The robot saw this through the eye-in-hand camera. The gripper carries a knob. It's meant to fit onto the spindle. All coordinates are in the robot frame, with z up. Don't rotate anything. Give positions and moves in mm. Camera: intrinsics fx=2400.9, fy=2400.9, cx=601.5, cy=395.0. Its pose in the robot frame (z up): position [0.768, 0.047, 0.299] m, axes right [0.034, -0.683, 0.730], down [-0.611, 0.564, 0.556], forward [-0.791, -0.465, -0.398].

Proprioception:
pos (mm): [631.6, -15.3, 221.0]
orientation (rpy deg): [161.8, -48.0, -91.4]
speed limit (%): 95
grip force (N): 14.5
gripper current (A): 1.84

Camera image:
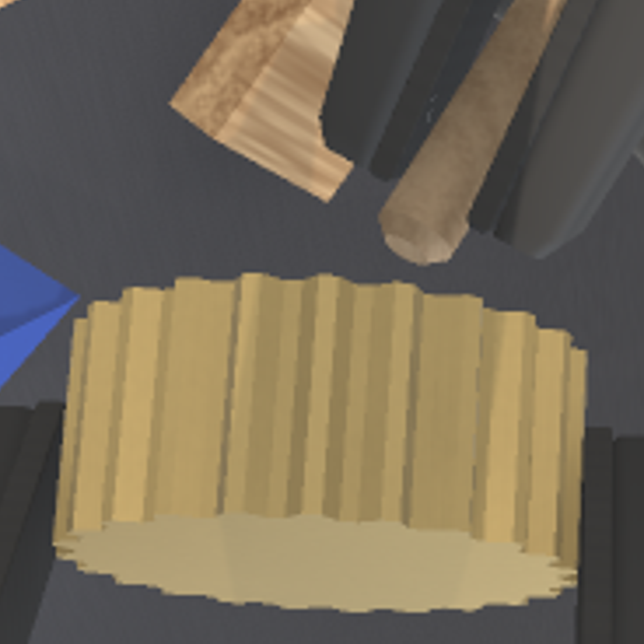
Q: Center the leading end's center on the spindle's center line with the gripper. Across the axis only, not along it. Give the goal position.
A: [632.4, -15.3, 221.9]

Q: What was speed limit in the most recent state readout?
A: 95%

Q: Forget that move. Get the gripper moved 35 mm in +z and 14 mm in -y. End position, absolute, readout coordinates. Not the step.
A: [631.6, -29.3, 256.0]
